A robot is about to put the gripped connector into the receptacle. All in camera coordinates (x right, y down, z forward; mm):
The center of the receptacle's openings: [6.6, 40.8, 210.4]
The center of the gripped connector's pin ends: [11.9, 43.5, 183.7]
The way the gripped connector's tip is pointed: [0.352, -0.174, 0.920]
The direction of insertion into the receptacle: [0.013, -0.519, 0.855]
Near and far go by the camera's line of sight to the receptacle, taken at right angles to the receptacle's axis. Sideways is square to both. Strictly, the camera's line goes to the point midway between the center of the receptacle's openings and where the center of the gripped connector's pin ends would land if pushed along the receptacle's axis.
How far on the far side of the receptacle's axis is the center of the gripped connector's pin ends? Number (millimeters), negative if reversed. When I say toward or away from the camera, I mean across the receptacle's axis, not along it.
-11.3

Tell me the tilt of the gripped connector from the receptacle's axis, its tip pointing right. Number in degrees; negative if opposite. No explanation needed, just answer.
18.8

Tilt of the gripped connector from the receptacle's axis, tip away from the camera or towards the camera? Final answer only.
Away

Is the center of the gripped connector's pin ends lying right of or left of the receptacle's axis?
Right
